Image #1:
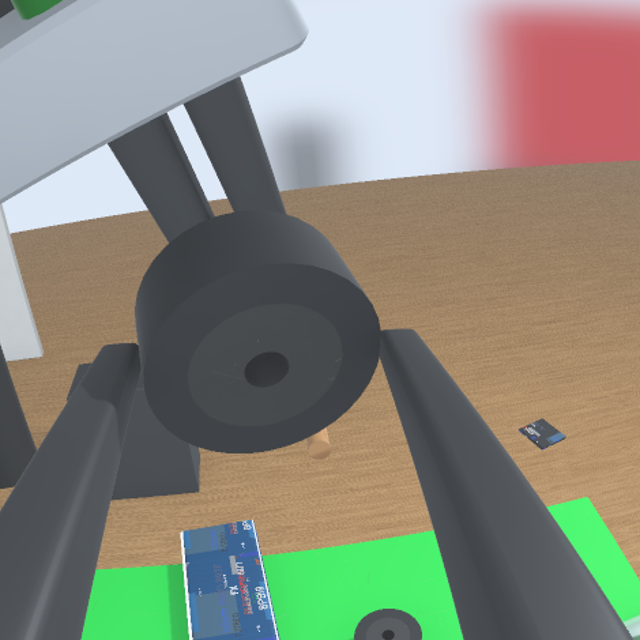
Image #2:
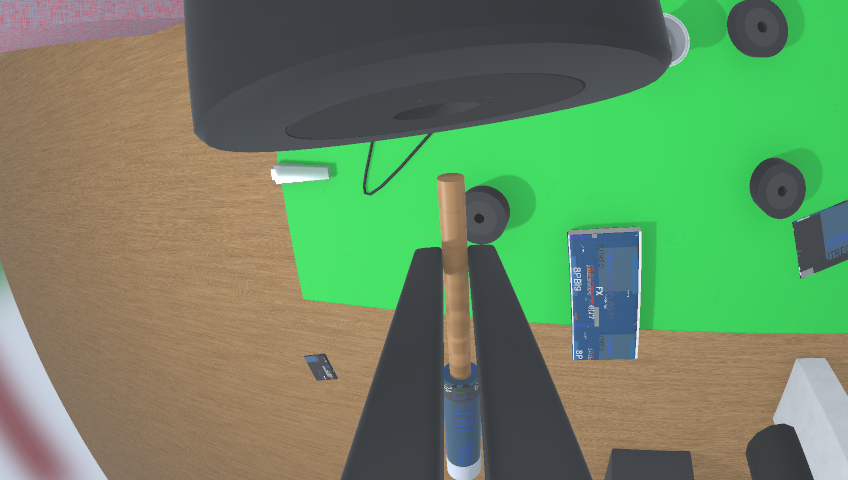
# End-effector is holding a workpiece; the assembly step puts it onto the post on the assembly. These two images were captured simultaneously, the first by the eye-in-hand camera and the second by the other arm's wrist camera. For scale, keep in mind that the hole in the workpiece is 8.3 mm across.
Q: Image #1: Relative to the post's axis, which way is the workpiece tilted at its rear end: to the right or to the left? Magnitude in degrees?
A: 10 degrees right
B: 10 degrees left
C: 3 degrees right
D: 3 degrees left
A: A
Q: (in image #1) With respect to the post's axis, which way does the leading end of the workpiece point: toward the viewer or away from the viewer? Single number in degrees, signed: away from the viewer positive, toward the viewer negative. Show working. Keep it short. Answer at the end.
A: If it were straight, the workpiece would be seen about 19° from end-on
It's seen about 37° from end-on
Its rear end leans 37 - 19 = 18° away from the viewer, so its leading end points toward the viewer
Final answer: -18
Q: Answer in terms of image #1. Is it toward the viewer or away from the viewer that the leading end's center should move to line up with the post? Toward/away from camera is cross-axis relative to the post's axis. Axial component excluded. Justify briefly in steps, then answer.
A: Image #1: leading end at (242, 306), post at (319, 450)
Image #2: leading end at (436, 111), post at (450, 177)
Let g be the gap along the axis, d the offset away from image #1's camera, and s the offset to the right in image #1
s ≈ -13.5 mm
In image #1 it looks -31.4 mm out along the axis: 0.55 g + 0.84 d + 0.06 s = -31.4
In image #2 it looks 6.4 mm out along the axis: 0.94 g + 0.33 d + 0.09 s = 6.4
Solving: g = 27.1 mm, d = -54.2 mm
Final answer: away
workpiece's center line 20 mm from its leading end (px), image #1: (266, 369)
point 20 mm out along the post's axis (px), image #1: (327, 492)
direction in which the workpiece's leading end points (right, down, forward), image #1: [-0.17, -0.59, 0.79]
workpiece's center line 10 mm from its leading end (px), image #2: (419, 14)
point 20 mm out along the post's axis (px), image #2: (444, 90)
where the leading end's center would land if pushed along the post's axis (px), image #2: (450, 335)
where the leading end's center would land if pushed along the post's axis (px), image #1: (243, 269)
